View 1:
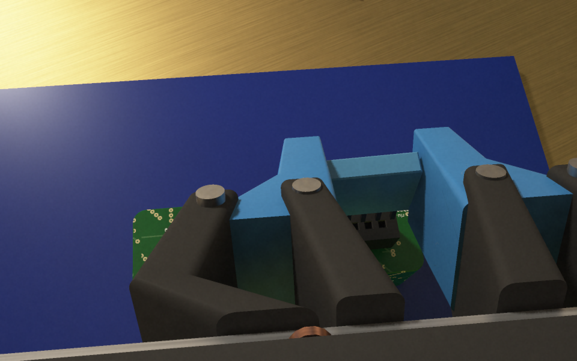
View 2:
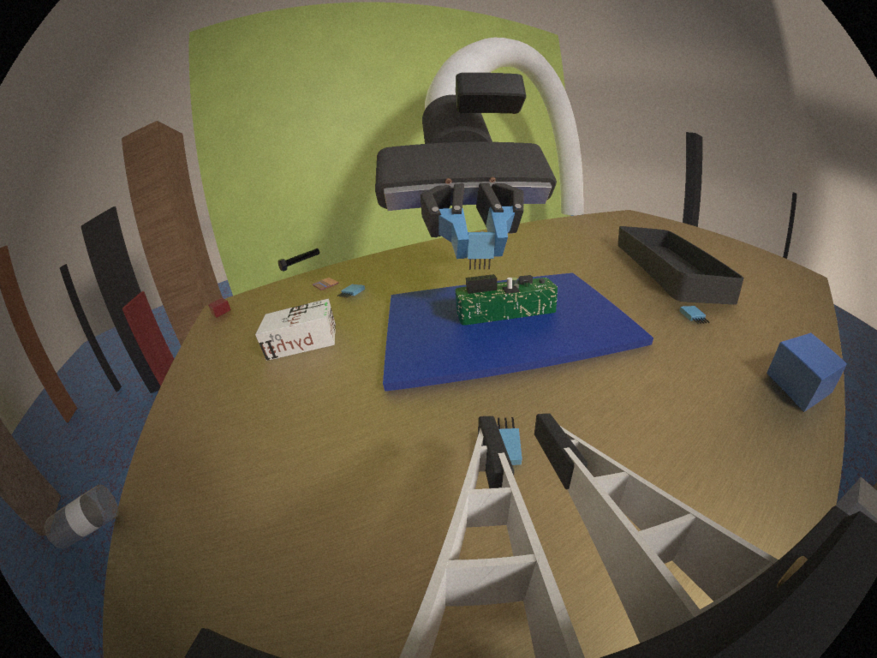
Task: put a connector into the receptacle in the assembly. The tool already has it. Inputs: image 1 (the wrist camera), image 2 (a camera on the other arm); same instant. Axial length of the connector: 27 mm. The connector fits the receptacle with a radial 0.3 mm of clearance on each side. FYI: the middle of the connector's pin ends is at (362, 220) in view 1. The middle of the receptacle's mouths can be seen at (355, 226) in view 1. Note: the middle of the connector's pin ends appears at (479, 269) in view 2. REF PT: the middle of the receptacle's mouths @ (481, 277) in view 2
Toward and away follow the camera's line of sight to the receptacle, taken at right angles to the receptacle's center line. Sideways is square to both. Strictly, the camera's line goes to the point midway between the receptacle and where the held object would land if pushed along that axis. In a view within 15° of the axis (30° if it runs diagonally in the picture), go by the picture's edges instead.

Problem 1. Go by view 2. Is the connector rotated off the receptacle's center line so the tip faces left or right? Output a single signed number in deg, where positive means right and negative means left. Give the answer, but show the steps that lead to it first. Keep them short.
Tip at (479, 269)
20 mm back along its center line: (480, 242)
If it were straight, that would be at (477, 242)
The difference has a component of 3.0 px right
At about 1.44 px/mm, that's 3.0 / 1.44 = 2.1 mm
Its top leans asin(2.1 / 20) = 6° that way, so its tip points left
Answer: -6

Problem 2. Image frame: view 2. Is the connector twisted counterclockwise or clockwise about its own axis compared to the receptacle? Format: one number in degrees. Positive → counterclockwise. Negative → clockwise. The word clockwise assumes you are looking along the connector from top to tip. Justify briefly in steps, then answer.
Across its tip, its midline runs from (469, 269) to (489, 269)
Matched to the receptacle, that would run from (469, 269) to (489, 268)
So it's rolled about 1° clockwise
Answer: -1

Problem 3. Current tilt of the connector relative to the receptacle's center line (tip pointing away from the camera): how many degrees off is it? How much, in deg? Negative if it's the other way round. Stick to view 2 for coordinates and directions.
4

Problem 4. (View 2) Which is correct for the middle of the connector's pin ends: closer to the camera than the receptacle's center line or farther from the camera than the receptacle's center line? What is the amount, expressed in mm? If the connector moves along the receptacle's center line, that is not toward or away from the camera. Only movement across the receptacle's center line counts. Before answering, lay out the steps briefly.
View 2: tip at (479, 269), receptacle at (481, 277)
View 1: tip at (362, 220), receptacle at (355, 226)
Let g be the gap along the axis, d the offset away from view 2's camera, and s the offset to the right in view 2
s ≈ -0.8 mm
In view 2 it looks 6.1 mm out along the axis: 0.93 g + 0.36 d = 6.1
In view 1 it looks 2.2 mm out along the axis: 0.34 g - 0.86 d - 0.38 s = 2.2
Solving: g = 6.4 mm, d = 0.3 mm
Answer: Farther, 0.3 mm

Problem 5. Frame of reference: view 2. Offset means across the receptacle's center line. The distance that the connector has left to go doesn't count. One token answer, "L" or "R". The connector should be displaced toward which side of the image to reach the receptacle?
R

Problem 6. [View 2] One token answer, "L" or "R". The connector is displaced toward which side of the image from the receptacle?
L
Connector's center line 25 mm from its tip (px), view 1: (371, 171)
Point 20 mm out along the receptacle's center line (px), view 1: (369, 198)
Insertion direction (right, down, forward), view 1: [-0.04, 0.38, 0.93]
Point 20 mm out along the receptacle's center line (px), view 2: (479, 251)
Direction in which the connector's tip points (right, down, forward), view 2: [0.00, 0.83, 0.56]
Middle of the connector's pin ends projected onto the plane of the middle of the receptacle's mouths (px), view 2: (480, 277)
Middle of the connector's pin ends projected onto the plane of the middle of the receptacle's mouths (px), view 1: (358, 227)

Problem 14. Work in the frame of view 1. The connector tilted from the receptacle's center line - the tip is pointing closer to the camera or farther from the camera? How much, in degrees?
Closer, 1 deg

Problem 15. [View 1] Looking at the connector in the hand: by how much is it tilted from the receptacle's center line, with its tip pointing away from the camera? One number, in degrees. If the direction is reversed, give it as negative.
-1
